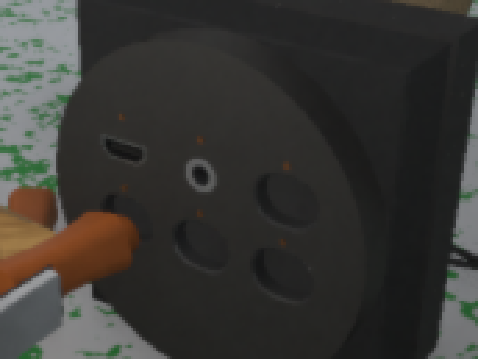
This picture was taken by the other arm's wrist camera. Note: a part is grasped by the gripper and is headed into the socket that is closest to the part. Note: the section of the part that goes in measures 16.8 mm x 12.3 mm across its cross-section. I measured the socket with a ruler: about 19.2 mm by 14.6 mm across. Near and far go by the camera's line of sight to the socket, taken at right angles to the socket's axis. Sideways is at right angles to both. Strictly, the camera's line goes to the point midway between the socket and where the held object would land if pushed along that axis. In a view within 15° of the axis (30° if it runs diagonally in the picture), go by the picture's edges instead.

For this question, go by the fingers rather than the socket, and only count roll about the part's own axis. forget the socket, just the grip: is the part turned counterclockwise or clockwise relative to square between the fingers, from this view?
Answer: counterclockwise

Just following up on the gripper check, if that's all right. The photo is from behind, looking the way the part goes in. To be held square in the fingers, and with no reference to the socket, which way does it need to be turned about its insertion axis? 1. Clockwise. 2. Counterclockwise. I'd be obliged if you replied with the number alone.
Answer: 1

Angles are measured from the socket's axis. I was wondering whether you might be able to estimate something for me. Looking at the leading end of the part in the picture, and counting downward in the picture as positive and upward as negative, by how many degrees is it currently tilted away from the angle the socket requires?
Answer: +3°

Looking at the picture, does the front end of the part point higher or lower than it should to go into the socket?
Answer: lower

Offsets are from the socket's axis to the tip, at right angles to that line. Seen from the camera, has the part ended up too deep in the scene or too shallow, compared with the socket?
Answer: Too deep

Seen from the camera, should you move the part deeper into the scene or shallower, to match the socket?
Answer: Shallower

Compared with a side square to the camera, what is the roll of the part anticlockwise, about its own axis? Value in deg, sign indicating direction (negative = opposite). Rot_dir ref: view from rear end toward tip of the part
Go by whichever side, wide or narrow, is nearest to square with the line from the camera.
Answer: -24

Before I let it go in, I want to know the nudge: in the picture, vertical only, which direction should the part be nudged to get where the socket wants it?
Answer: Up

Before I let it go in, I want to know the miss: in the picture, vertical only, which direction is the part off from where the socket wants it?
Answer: Down

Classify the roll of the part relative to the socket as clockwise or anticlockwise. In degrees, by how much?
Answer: anticlockwise, 15°

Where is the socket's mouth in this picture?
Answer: (126, 219)

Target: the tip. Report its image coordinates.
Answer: (120, 232)

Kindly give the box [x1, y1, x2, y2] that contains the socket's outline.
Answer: [101, 195, 150, 243]

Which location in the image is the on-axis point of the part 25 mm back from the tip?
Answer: (59, 265)

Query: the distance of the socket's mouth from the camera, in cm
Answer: 29.8 cm

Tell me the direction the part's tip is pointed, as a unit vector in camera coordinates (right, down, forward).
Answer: [0.64, -0.36, 0.68]

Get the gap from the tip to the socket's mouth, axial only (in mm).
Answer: 2.2 mm

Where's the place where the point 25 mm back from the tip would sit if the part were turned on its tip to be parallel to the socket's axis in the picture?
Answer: (65, 268)

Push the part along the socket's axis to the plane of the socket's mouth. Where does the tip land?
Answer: (125, 229)
